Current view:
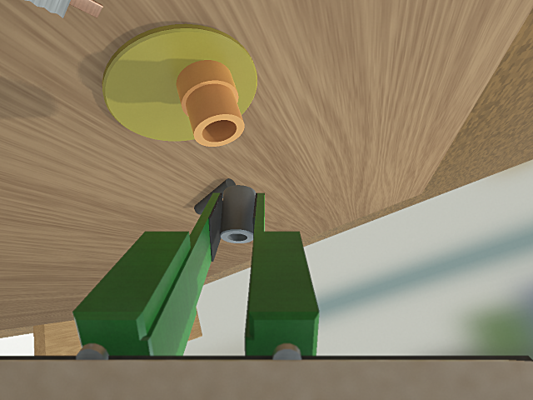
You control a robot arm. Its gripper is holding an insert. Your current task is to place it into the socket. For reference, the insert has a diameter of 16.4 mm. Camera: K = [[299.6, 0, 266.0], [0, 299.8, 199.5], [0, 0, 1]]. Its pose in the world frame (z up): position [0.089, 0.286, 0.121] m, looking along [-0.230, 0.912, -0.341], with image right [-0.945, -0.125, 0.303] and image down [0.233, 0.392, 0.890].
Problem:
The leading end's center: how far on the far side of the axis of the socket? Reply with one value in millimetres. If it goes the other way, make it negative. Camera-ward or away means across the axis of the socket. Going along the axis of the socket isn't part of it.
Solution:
+16
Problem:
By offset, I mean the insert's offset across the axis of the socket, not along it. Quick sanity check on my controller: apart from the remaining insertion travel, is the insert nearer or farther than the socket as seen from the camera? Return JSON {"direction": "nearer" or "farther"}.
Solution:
{"direction": "farther"}
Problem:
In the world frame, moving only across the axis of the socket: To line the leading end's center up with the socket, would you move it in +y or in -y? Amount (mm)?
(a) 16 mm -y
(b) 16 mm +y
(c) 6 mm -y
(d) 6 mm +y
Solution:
a
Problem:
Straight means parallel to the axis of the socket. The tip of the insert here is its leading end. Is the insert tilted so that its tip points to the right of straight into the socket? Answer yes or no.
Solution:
yes
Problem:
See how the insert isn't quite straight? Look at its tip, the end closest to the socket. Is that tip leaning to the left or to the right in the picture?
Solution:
Right
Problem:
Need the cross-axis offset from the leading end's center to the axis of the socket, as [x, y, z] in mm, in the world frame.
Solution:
[3.1, -16.0, 0.0]
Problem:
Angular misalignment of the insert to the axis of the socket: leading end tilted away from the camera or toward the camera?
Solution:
Away
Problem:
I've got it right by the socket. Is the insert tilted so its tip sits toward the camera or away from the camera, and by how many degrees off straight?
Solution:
Tip away from the camera, 9°
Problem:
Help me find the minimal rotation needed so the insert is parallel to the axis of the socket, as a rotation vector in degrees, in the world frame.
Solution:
[-6, -19, 0]
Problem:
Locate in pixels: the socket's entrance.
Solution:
(219, 131)
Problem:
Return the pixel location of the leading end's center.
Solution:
(239, 193)
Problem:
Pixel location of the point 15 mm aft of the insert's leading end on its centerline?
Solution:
(238, 220)
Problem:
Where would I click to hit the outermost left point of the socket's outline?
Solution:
(202, 136)
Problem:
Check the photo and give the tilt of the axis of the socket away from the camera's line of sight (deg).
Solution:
55
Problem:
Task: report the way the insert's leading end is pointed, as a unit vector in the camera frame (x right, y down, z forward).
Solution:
[0.01, -0.87, 0.49]
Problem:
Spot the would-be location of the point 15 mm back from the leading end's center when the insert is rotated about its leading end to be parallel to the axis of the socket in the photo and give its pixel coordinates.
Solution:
(248, 221)
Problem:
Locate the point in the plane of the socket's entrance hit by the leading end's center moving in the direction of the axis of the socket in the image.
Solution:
(225, 148)
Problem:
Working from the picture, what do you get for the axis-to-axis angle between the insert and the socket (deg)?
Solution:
20
